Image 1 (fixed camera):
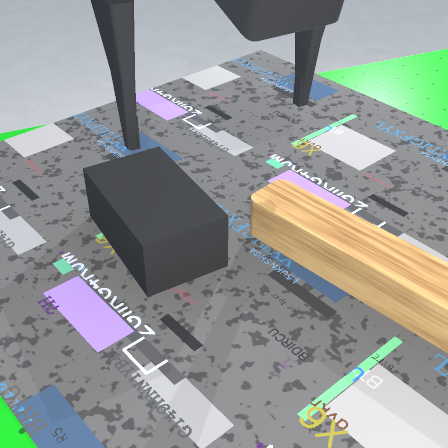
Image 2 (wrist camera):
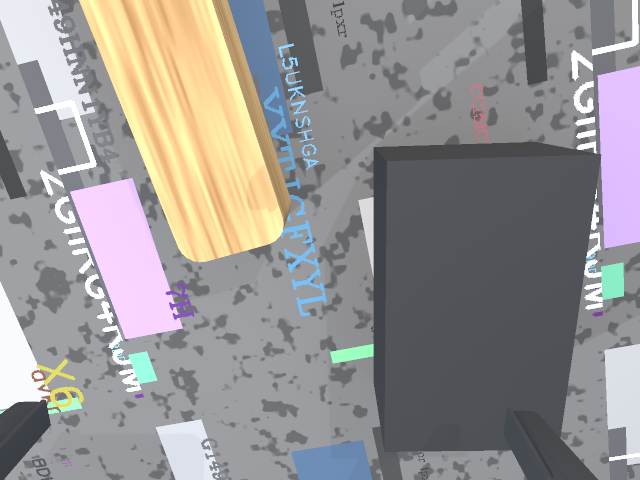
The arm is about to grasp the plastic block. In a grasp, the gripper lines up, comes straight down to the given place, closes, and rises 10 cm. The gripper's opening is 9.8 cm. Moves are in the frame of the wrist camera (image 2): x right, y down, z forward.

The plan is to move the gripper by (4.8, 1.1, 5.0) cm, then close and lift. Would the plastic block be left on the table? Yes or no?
No
